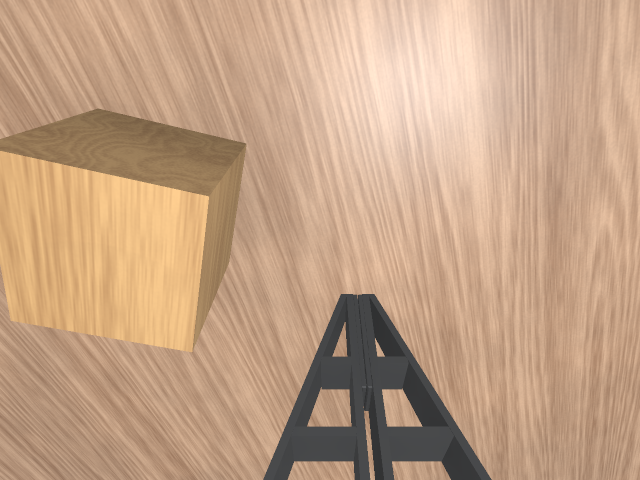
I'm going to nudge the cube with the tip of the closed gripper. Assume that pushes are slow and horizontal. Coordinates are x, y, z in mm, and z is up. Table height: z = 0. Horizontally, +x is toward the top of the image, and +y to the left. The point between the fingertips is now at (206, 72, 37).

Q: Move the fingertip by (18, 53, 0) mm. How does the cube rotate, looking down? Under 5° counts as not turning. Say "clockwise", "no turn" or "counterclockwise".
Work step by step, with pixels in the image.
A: The push goes from (356, 307) to (163, 254).
In the image, it goes mostly left.
The center of mass is at (142, 222). Projected to the push's height, it's at (120, 244).
The push's line passes through the center of mass.
Pushing left, through the center of mass, slides it with almost no turn.
Answer: no turn

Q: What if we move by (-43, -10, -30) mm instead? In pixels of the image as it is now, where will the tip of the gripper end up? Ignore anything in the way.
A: (370, 345)
